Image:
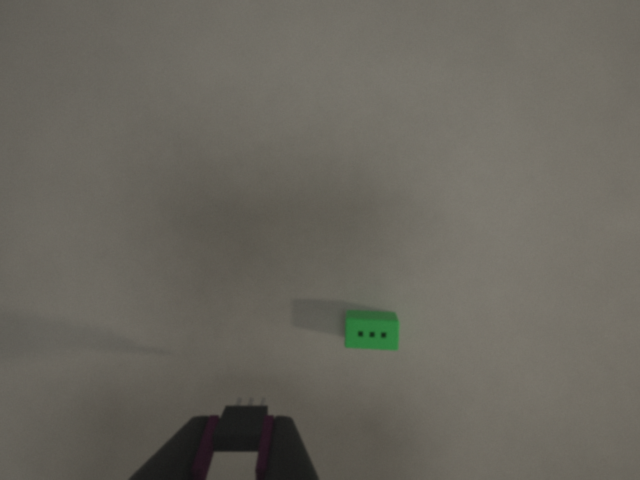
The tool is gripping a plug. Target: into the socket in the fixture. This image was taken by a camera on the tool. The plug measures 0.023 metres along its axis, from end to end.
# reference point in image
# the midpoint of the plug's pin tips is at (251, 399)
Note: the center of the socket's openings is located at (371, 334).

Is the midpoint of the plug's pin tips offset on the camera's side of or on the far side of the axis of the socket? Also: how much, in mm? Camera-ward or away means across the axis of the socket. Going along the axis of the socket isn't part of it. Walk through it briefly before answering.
Tip at (251, 399), socket at (371, 334)
Gap along the axis ≈ 9.9 mm
Pushed straight in, it lands at (259, 385)
Its miss has a component of 80.4 px away from the camera
Scale that way ≈ 3.12 px/mm
Offset = 80.4 / 3.12 = 25.8 mm
Answer: far side, 25.8 mm

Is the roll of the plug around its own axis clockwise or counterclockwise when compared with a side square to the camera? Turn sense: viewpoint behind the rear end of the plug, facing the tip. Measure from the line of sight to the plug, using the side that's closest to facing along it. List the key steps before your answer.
Across its tip, its midline runs from (238, 399) to (265, 399)
Square to the camera, that would run from (238, 394) to (265, 403)
So it's rolled about 19° counterclockwise
Answer: counterclockwise

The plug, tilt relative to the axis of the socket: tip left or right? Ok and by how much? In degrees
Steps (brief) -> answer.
Tip at (251, 399)
20 mm back along its center line: (238, 437)
If it were straight, that would be at (231, 436)
The difference has a component of 7.2 px right
At about 4.06 px/mm, that's 7.2 / 4.06 = 1.8 mm
Its rear end leans asin(1.8 / 20) = 5° that way, so its tip points left
Answer: left, 5 degrees

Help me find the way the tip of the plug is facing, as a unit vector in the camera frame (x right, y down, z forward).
[0.00, -0.09, 1.00]

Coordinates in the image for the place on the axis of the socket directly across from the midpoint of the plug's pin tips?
(373, 345)

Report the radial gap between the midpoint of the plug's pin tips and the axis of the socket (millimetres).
39.0 mm
